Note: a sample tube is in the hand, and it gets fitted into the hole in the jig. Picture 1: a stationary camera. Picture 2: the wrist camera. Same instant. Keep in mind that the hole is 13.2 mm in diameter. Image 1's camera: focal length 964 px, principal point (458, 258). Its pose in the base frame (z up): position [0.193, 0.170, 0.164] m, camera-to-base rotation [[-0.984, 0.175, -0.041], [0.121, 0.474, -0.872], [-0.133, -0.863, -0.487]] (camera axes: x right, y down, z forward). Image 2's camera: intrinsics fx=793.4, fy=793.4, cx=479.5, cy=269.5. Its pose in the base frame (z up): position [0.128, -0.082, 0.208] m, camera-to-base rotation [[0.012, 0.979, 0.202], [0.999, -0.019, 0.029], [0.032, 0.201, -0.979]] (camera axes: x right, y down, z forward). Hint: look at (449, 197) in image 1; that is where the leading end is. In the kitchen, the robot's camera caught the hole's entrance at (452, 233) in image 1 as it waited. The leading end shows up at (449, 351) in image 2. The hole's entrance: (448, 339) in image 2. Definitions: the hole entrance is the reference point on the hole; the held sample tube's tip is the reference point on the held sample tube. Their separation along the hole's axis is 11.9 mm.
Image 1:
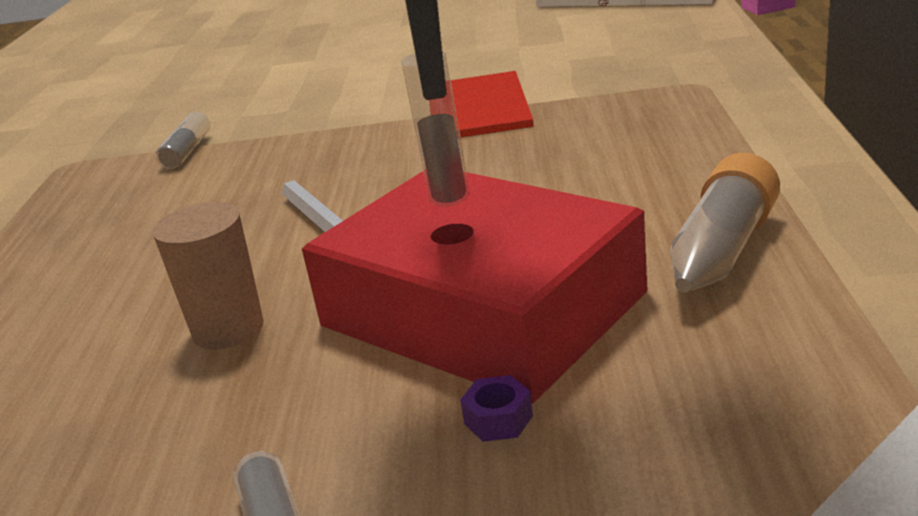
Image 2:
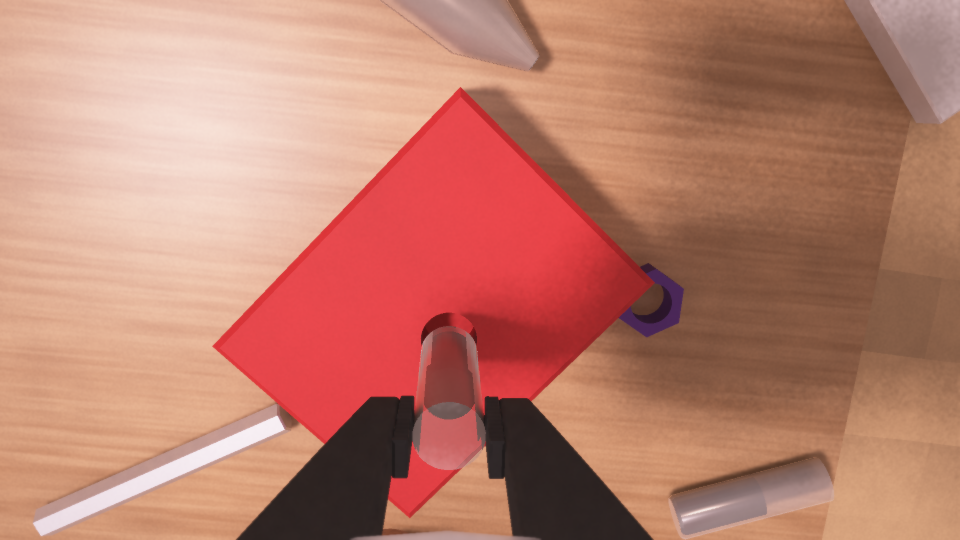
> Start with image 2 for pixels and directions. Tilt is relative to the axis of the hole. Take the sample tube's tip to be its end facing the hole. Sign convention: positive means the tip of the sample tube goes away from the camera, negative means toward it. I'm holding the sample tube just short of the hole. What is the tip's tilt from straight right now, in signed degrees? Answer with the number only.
-1.7
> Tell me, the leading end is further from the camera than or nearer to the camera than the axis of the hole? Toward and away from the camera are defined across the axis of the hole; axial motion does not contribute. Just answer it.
nearer
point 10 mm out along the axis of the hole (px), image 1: (447, 204)
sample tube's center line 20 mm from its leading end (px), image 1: (438, 135)
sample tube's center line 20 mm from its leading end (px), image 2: (449, 385)
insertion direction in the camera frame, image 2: [-0.03, -0.20, 0.98]
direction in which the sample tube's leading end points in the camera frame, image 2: [-0.04, -0.23, 0.97]
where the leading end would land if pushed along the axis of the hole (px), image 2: (449, 336)
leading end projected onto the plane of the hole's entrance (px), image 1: (455, 233)
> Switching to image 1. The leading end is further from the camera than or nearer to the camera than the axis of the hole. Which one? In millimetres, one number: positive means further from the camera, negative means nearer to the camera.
-0.1
